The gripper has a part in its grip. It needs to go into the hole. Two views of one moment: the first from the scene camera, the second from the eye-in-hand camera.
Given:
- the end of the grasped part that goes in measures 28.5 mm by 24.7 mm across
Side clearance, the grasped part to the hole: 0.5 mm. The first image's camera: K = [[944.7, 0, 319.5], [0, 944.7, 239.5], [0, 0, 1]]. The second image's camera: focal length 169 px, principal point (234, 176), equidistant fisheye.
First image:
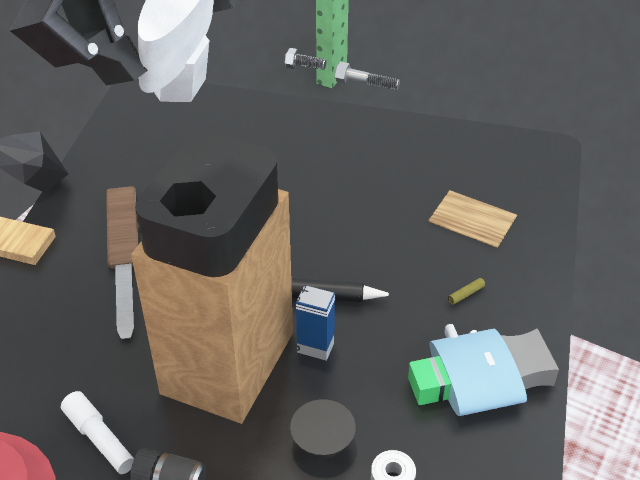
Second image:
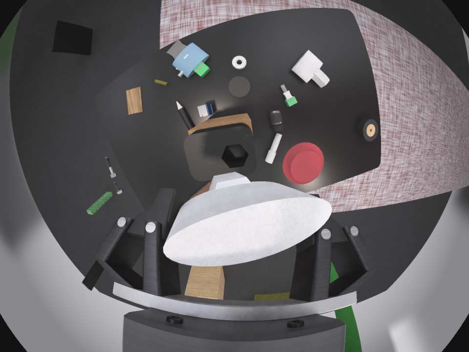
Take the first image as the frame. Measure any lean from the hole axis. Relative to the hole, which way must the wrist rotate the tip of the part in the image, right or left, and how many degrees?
Right, 6 degrees

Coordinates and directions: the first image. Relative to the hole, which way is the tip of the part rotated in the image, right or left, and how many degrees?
Left, 6 degrees

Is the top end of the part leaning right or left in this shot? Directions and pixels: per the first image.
Right.

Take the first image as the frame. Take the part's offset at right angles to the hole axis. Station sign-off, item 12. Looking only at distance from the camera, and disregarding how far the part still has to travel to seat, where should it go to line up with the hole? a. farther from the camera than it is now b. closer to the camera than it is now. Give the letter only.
b

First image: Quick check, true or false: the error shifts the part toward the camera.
False

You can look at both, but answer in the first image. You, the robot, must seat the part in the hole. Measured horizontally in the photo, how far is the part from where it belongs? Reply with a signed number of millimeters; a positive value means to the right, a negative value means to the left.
+1.3 mm

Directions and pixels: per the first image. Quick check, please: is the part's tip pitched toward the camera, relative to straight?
No
